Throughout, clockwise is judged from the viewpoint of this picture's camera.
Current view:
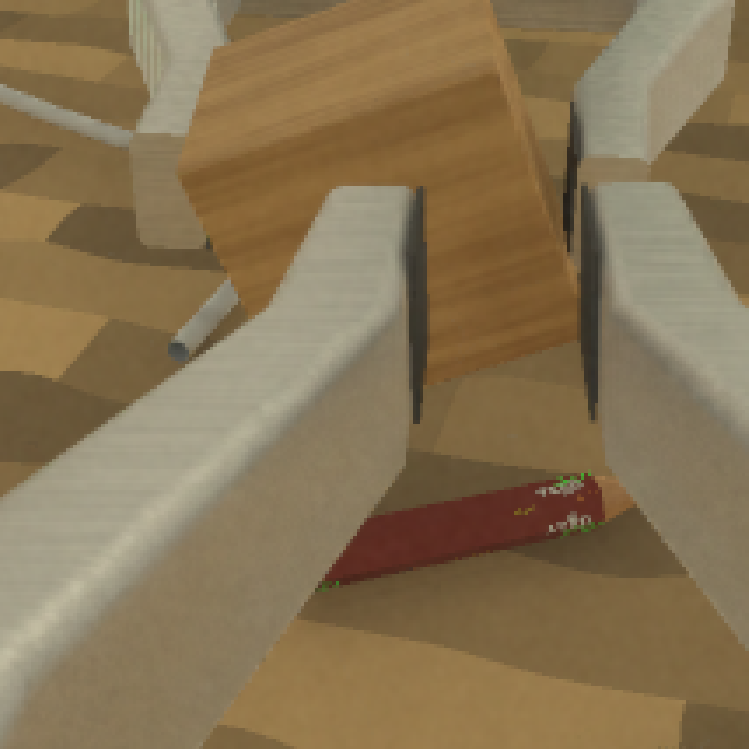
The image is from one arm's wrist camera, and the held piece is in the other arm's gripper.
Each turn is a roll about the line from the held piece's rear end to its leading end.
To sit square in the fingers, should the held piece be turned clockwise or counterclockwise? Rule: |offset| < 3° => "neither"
clockwise
